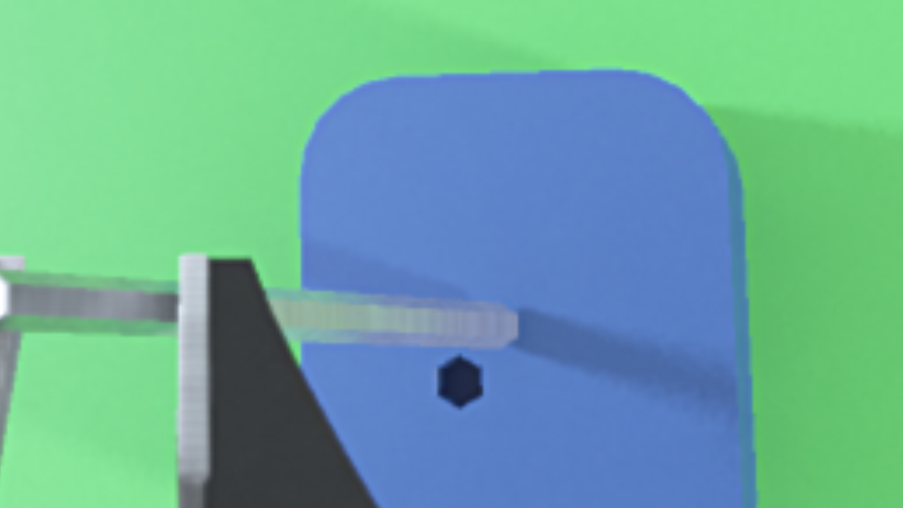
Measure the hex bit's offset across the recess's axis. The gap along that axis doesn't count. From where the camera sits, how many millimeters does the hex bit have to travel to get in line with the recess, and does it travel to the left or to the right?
4.5 mm, to the left
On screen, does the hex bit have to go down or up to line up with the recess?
Down
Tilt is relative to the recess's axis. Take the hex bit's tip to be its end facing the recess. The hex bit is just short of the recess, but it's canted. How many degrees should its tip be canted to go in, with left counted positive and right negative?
+20.3°
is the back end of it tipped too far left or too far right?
left
